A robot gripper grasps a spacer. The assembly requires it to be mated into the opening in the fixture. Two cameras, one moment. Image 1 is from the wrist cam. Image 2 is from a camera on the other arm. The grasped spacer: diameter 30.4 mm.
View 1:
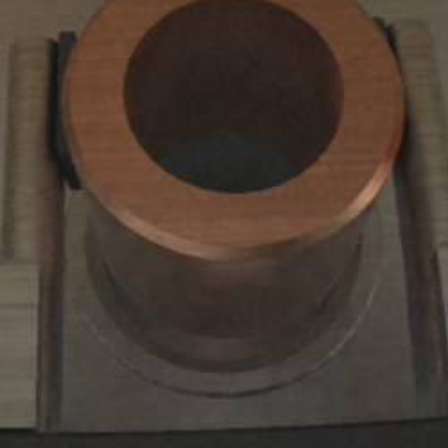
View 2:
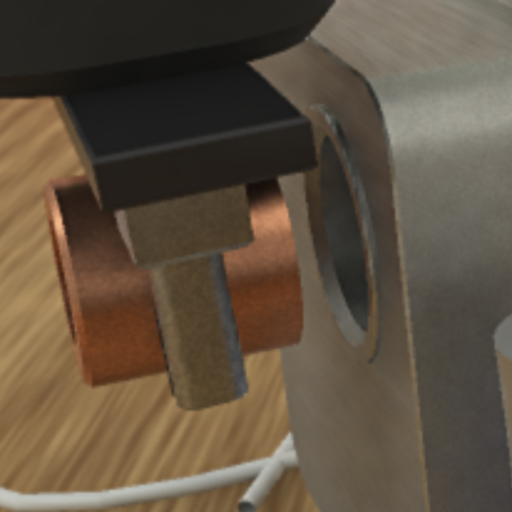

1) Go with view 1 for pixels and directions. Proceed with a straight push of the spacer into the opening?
Yes. It's lined up and straight, so push it straight in.
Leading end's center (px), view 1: [226, 209]
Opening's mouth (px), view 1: [223, 235]
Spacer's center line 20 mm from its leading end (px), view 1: [231, 138]
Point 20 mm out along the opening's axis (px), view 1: [227, 173]
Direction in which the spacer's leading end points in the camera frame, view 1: [0.15, 0.36, 0.92]
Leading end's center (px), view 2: [275, 246]
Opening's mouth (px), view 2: [334, 235]
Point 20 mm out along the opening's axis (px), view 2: [201, 260]
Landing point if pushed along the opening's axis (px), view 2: [334, 235]
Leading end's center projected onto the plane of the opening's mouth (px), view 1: [224, 235]
